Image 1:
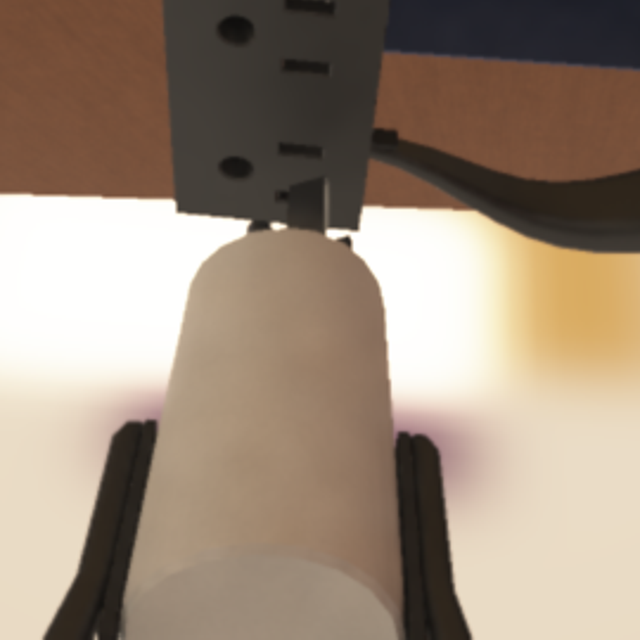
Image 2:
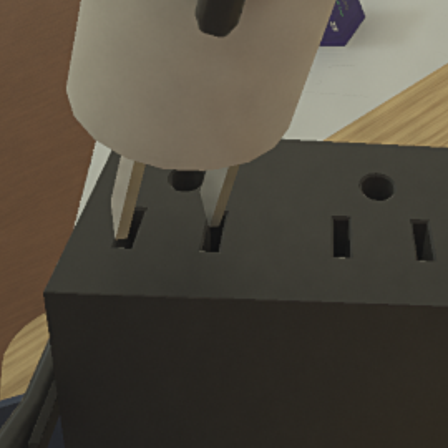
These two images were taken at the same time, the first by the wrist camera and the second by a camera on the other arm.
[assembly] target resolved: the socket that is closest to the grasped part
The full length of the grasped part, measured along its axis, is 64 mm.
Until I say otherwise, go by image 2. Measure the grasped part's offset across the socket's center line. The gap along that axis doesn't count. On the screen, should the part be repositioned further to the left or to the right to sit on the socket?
It should be repositioned further to the right.

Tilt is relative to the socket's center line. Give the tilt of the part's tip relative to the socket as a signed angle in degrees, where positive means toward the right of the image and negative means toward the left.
-12°

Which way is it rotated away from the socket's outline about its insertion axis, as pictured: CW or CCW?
CCW

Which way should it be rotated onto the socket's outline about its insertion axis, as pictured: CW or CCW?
CW

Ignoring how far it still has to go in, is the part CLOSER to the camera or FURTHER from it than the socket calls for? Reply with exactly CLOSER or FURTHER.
CLOSER

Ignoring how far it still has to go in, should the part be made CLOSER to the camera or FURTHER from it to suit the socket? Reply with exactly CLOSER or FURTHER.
FURTHER

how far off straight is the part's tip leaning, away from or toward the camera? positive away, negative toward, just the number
+7°

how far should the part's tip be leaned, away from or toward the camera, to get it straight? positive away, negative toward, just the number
-7°
